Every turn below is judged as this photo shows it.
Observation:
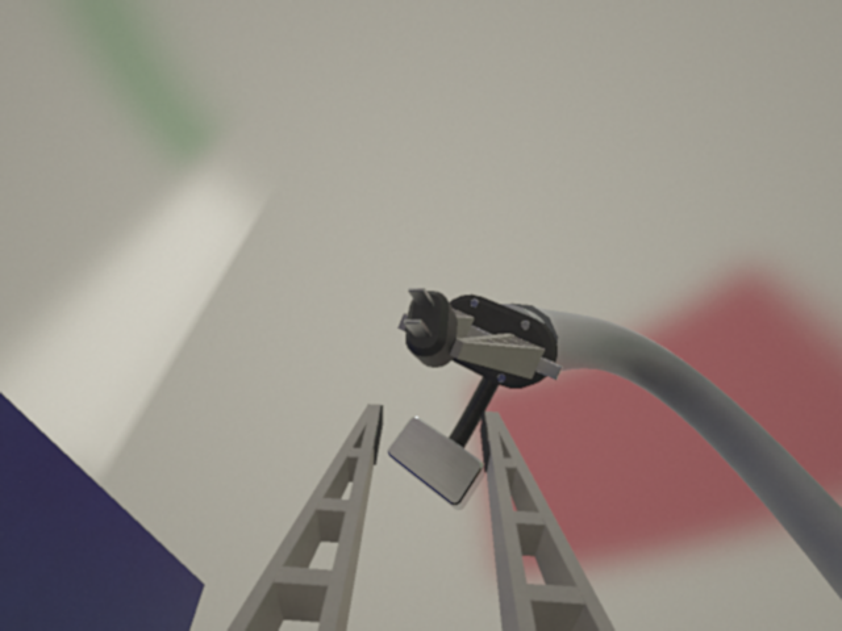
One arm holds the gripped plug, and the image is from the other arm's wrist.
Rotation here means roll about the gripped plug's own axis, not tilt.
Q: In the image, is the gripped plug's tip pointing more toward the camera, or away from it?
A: toward

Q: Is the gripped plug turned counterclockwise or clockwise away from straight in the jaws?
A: counterclockwise

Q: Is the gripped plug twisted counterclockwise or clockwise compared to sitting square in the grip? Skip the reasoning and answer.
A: counterclockwise
